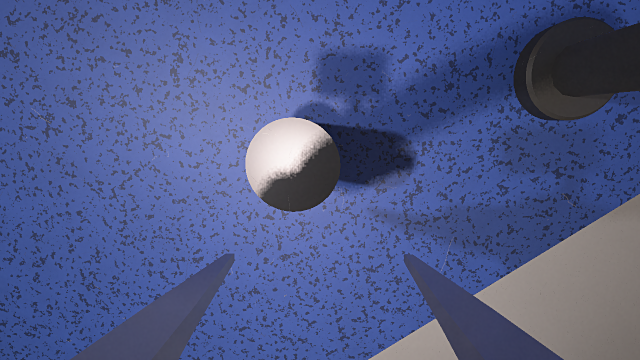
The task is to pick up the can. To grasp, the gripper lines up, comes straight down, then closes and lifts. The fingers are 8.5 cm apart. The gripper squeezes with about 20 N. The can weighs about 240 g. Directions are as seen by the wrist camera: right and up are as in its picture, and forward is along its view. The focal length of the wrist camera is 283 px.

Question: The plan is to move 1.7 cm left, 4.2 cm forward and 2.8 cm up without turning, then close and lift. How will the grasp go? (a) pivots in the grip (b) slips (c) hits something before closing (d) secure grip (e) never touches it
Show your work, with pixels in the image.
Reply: Open fingertips: [228, 196] and [358, 197]
Their height above the table: 11.2 cm
Way in: clear.
The fingers overlap it by 2.2 cm from their tips.
They meet a corner or a slope.
That's too steep for friction to hold.
Answer: b
